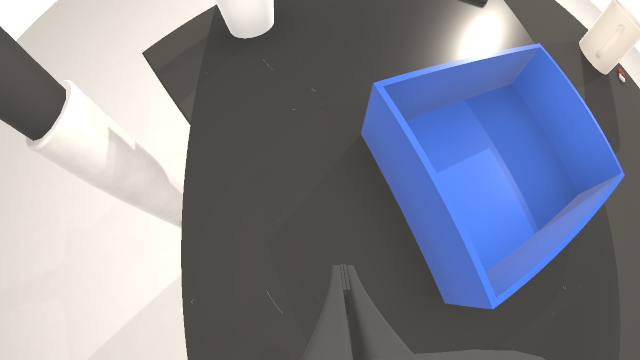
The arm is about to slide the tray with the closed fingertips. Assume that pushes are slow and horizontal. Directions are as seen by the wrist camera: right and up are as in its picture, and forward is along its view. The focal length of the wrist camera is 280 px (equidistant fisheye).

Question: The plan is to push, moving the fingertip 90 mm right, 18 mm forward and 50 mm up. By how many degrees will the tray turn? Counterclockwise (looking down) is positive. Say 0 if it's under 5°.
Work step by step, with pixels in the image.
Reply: The push goes from (342, 276) to (484, 176).
In the image, it goes mostly right.
The center of mass is at (507, 158). Projected to the push's height, it's at (516, 150).
The push's line passes through the center of mass.
Pushing right, through the center of mass, slides it with almost no turn.
Answer: 0

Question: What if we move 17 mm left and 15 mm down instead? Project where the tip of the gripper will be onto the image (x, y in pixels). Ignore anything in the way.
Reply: (307, 303)
